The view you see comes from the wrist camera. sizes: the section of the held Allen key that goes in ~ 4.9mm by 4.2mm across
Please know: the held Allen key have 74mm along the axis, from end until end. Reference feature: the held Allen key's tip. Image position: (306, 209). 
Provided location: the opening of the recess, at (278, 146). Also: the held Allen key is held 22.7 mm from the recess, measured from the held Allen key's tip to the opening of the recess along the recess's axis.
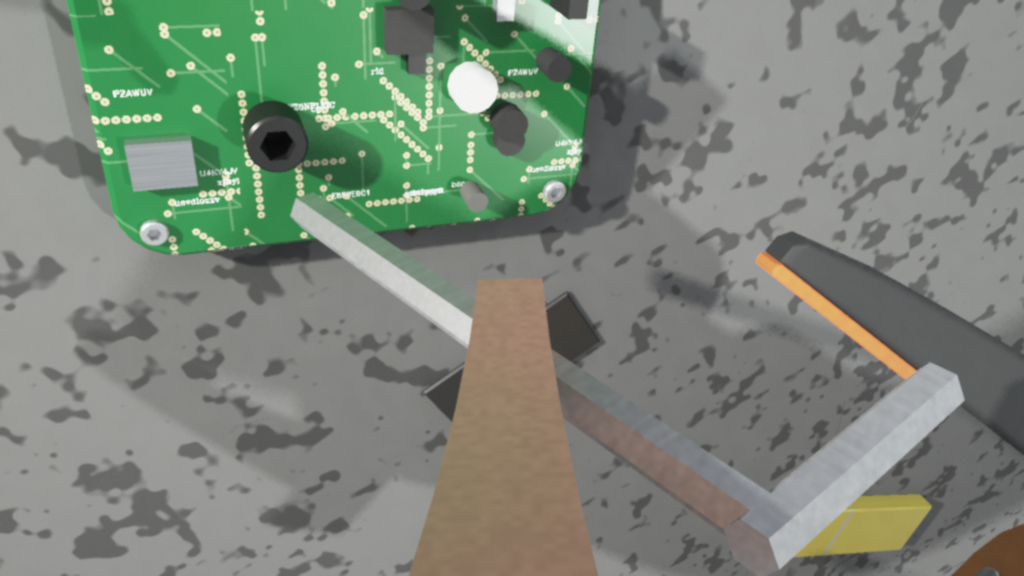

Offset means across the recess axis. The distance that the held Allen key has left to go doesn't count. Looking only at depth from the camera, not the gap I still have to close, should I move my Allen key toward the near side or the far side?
Toward the far side.

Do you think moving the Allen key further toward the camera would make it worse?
Yes

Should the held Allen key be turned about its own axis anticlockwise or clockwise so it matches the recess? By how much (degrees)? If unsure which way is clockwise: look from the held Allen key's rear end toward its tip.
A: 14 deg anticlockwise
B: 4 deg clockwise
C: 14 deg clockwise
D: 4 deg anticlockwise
B

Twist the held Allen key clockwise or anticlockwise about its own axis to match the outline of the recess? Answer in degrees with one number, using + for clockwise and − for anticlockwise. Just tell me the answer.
4

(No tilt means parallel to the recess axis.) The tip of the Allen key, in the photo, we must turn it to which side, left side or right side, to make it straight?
right

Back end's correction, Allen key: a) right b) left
b

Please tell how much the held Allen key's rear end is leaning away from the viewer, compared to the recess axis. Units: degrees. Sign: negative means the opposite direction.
0

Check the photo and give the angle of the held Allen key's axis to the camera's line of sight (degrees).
35 deg

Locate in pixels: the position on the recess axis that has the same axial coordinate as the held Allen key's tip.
(299, 216)
